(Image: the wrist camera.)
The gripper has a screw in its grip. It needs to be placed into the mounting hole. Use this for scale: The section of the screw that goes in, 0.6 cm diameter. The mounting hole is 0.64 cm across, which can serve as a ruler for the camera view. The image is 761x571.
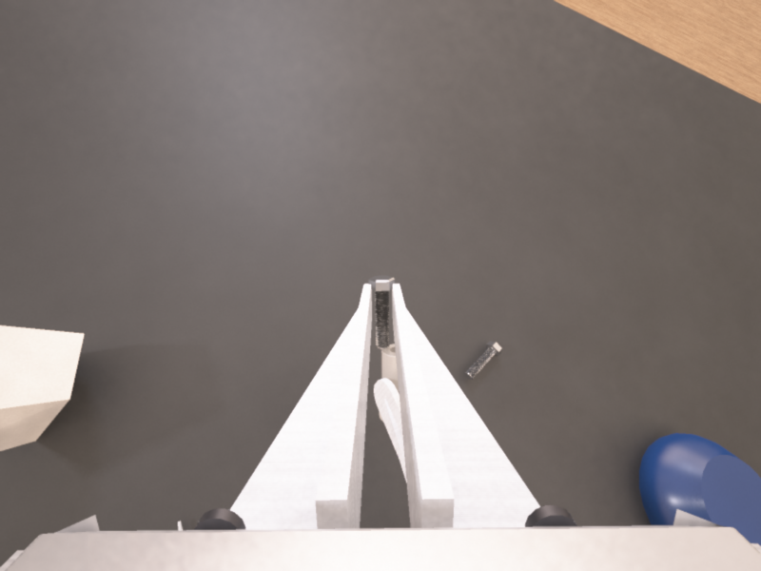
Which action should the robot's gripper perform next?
Move the screw 6 mm right. Then push it straight in.
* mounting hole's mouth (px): (397, 349)
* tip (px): (382, 346)
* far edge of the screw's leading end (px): (382, 343)
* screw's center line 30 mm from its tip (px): (381, 278)
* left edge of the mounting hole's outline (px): (389, 349)
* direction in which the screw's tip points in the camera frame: [0.01, 0.97, 0.26]
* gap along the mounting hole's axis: 1 mm
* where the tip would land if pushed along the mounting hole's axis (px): (382, 349)
